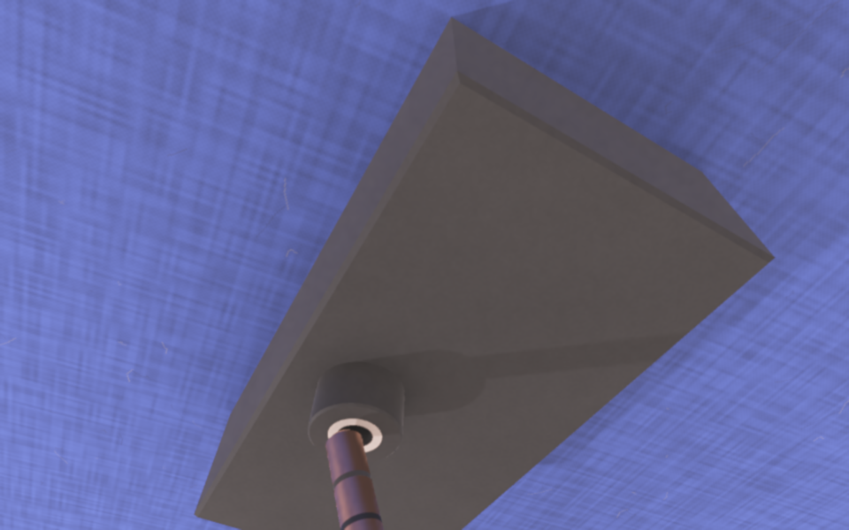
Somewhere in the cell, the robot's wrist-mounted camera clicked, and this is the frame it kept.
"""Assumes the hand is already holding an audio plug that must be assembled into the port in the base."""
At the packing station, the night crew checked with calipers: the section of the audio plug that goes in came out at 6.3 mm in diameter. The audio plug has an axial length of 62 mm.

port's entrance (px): (354, 436)
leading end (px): (343, 437)
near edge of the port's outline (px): (356, 424)
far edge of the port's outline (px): (353, 447)
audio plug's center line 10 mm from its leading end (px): (353, 487)
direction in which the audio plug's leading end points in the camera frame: [-0.28, -0.58, 0.76]
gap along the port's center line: 2.1 mm
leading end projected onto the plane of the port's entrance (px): (344, 428)

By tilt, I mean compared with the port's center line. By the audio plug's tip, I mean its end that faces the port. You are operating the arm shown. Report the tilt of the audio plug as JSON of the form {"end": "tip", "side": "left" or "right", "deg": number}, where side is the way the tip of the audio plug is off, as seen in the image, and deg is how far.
{"end": "tip", "side": "left", "deg": 17.0}

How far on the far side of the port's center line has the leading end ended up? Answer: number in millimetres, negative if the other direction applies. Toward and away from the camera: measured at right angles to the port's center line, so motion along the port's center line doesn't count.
-1.9

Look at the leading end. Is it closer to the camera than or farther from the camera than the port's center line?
closer
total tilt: 17.0°
